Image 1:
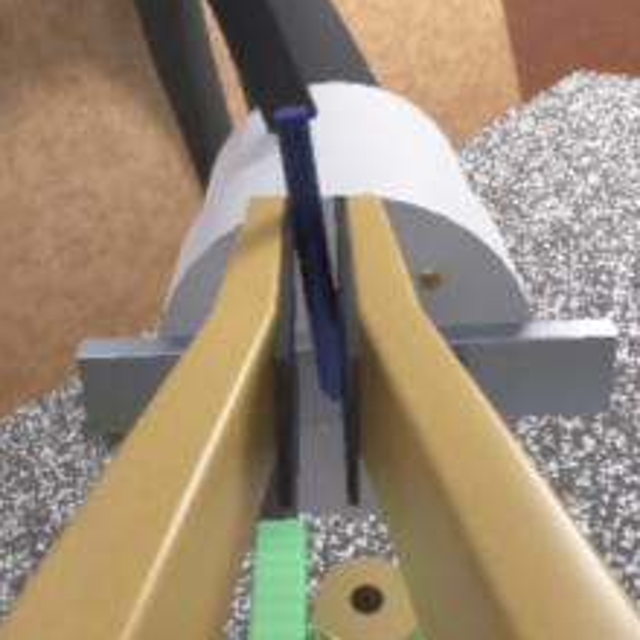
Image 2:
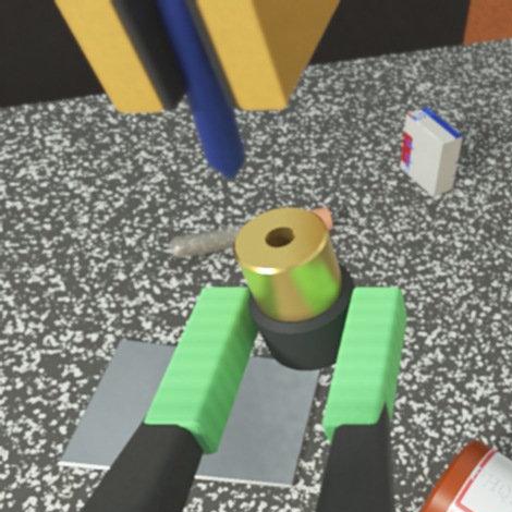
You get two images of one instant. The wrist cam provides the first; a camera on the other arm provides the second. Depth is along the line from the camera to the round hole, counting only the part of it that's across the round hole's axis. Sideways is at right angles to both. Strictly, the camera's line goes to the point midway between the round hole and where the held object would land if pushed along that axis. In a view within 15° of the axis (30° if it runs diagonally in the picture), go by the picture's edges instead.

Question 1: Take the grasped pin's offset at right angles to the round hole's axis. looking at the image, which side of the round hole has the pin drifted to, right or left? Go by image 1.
left

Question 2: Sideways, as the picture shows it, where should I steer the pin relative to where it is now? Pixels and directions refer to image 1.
Further right

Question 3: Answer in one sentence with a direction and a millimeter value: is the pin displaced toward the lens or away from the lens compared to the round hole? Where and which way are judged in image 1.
It is displaced 11.1 mm away from the lens.

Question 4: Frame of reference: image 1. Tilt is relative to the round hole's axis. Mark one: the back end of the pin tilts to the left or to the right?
left

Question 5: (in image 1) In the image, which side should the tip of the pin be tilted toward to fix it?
Left

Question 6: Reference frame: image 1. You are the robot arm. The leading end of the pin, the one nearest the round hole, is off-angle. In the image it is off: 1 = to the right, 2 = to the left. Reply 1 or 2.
1
